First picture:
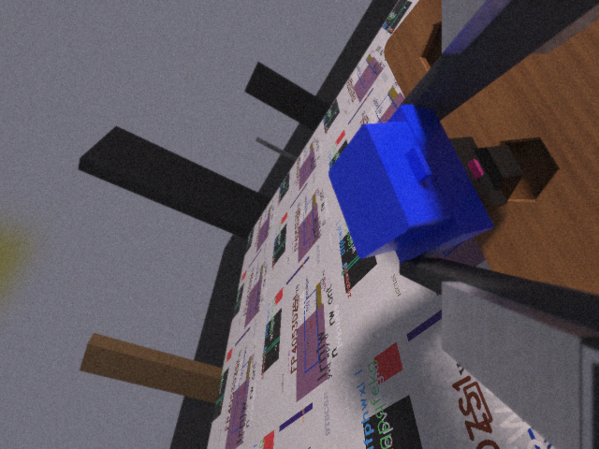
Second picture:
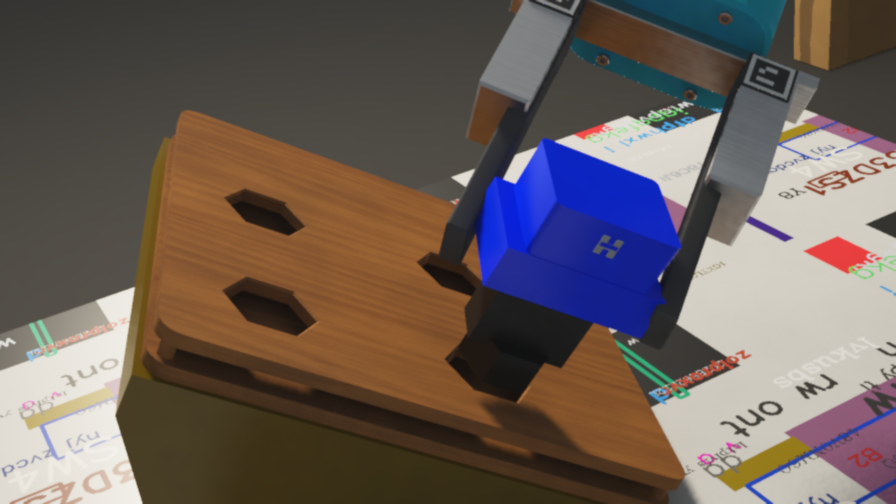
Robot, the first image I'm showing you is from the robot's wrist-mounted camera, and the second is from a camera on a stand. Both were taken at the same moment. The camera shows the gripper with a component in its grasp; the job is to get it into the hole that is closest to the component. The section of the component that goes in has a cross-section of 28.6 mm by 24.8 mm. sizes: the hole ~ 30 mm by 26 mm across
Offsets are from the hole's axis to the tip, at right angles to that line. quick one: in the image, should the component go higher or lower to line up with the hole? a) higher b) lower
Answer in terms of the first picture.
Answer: a
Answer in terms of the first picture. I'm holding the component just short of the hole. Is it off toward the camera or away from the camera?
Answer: It's off away from the camera.
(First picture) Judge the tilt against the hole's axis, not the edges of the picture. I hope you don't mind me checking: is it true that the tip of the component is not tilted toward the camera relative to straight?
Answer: No
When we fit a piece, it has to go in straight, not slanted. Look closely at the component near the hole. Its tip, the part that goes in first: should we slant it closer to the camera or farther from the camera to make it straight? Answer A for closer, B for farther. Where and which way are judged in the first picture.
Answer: B
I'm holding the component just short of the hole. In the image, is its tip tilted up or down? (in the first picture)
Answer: Up
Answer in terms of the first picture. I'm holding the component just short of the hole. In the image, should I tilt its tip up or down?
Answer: Down
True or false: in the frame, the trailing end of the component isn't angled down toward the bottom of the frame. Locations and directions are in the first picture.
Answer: False
